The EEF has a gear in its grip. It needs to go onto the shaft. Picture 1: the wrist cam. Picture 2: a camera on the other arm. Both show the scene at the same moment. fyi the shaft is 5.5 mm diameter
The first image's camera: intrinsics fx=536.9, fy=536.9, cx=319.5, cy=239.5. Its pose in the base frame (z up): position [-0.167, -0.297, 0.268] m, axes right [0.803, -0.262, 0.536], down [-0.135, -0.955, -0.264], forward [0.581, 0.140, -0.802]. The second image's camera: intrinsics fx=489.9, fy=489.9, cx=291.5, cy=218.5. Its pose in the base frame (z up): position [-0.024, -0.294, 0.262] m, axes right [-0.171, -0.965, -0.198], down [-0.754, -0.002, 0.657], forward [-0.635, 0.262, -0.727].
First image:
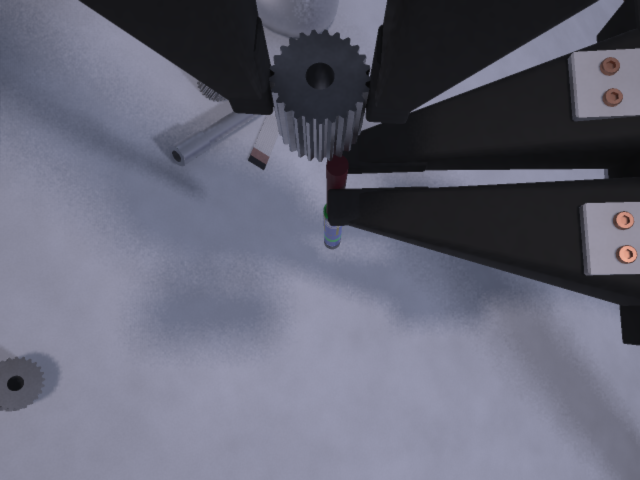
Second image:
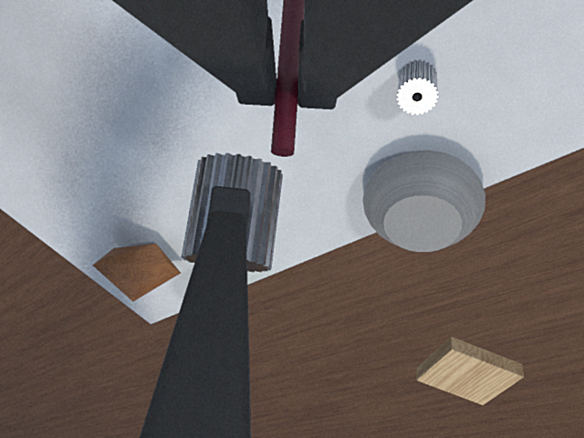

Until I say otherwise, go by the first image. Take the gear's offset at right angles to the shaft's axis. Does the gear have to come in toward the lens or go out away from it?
in
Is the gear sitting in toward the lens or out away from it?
out
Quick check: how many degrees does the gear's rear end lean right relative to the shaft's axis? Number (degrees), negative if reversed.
1
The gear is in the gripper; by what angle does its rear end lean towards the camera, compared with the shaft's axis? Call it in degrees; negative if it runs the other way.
-3
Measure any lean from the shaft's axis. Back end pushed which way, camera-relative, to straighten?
Toward the camera.
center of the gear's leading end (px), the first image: (319, 121)
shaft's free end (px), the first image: (337, 165)
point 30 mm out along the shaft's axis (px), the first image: (340, 121)
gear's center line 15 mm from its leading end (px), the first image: (319, 93)
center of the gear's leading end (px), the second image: (240, 169)
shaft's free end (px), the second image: (282, 152)
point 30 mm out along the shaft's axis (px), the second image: (272, 281)
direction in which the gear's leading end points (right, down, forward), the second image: [0.11, -0.96, 0.26]
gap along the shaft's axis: 3.4 mm
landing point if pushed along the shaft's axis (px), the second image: (241, 156)
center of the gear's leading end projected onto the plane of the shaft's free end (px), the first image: (319, 126)
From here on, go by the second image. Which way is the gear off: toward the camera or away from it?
Away from the camera, 5.1 mm.
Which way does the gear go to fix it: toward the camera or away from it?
Toward the camera, 5.1 mm.
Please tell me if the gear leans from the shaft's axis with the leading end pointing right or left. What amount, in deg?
3° right
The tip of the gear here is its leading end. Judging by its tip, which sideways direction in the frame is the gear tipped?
Right
